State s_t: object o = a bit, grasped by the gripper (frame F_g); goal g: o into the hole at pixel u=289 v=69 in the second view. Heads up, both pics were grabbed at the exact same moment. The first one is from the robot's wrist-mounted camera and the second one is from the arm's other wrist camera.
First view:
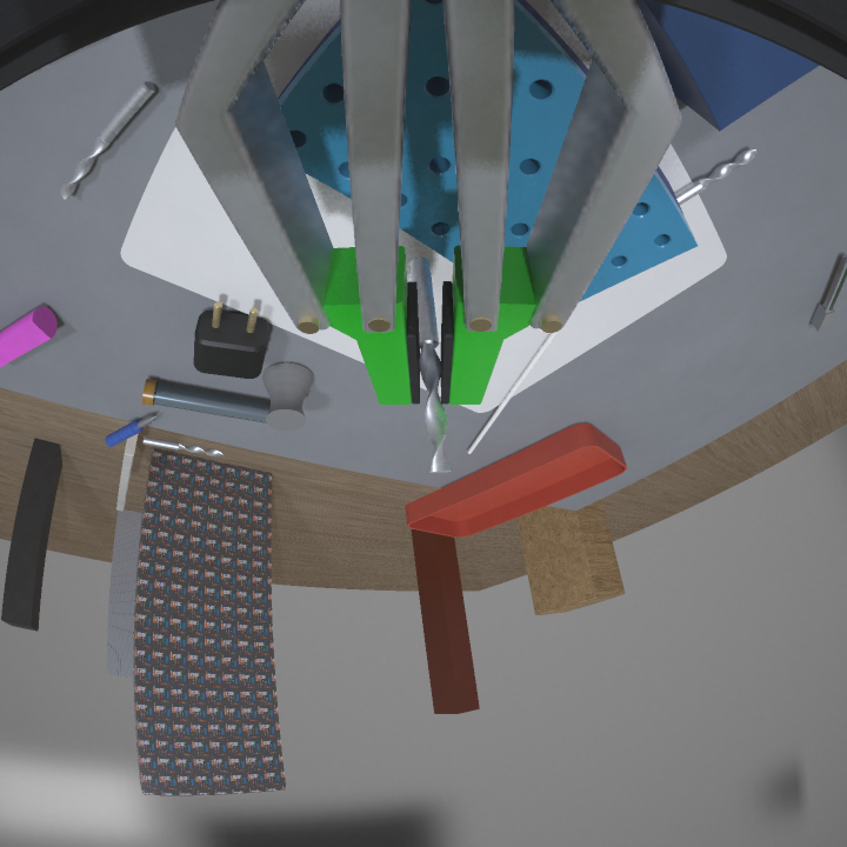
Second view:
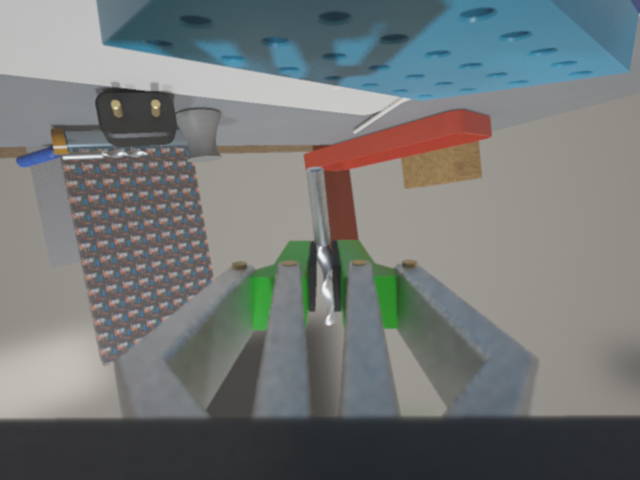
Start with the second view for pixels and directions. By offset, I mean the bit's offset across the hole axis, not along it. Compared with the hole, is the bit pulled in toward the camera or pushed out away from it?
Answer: Pulled in
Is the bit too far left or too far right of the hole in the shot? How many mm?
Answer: Right, 8 mm
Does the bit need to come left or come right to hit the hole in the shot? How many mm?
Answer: Left, 8 mm
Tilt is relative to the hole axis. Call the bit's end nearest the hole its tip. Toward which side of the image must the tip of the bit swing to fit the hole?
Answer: Right
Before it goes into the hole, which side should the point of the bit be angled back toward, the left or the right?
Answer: It should be angled back toward the right.
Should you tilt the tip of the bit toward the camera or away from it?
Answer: away
